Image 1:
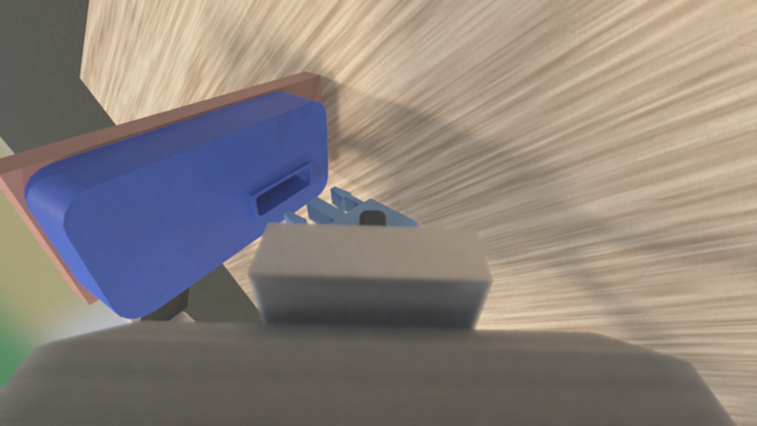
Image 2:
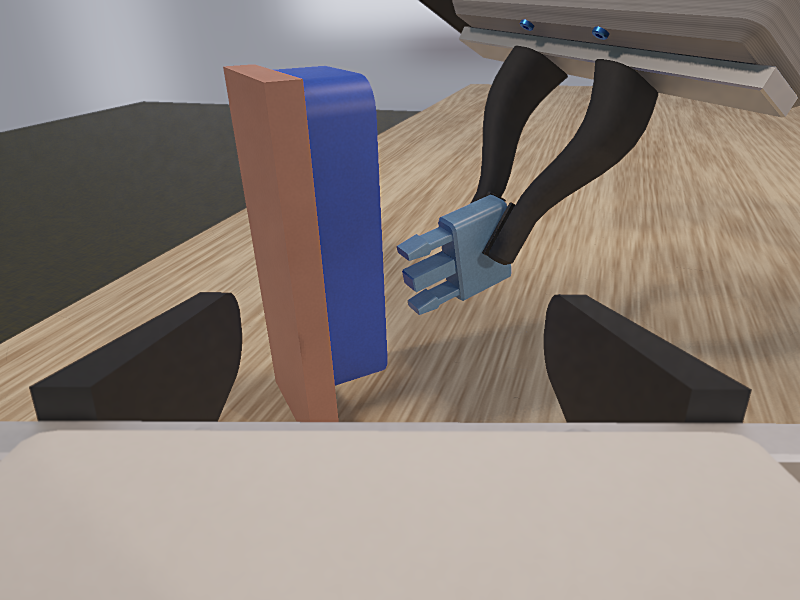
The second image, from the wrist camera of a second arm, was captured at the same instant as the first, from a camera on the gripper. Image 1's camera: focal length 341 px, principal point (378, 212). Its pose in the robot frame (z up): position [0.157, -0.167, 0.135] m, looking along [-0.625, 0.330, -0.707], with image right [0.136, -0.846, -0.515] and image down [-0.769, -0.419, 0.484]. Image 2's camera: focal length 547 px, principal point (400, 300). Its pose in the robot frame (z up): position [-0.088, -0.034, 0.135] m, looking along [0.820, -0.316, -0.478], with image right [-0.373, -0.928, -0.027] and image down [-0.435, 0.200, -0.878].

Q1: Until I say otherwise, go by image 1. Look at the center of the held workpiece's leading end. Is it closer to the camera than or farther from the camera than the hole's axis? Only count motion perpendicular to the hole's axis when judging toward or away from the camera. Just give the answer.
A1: Farther
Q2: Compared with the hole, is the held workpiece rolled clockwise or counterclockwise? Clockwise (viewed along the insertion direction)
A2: Counterclockwise
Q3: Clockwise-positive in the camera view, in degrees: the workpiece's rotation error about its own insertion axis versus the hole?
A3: -3°
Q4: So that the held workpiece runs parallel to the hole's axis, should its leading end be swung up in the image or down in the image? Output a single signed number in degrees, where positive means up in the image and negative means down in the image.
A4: -6
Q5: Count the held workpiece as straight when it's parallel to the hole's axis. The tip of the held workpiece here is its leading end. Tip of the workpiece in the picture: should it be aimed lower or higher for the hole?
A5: lower
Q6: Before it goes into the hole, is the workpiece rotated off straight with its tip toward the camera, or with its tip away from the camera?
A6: It's rotated with its tip away from the camera.
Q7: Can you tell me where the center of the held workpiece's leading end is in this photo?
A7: (312, 207)
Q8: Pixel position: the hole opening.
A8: (285, 190)
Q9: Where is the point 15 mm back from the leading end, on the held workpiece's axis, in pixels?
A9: (337, 222)
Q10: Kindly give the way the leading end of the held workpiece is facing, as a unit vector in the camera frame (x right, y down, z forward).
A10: [-0.74, -0.40, 0.54]
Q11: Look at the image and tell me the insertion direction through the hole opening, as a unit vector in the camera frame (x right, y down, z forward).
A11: [-0.86, -0.35, 0.39]
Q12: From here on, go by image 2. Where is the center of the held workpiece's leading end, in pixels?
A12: (408, 281)
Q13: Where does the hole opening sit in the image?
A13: (370, 282)
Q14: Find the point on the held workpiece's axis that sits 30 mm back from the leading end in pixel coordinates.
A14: (477, 248)
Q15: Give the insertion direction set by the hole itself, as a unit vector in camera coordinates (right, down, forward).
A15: [-0.89, 0.24, -0.39]
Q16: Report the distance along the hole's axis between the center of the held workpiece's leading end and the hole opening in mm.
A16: 13 mm
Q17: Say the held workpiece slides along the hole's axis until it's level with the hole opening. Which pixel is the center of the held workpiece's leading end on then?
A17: (375, 290)
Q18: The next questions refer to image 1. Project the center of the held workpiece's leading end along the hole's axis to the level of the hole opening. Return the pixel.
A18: (288, 196)
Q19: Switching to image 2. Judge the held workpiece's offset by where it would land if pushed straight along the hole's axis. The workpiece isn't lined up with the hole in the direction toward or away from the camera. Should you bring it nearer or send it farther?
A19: Farther
